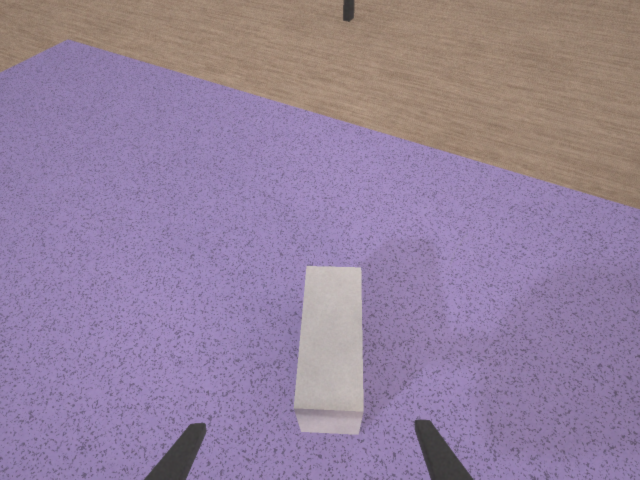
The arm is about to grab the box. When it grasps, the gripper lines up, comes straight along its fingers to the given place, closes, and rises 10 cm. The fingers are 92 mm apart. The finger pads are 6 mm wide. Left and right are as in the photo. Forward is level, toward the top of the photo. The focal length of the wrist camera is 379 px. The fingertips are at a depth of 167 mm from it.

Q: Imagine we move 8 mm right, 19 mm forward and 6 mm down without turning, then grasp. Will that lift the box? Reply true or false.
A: true

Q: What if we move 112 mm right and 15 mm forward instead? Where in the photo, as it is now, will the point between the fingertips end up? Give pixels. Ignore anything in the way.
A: (554, 389)

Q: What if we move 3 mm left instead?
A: (302, 426)
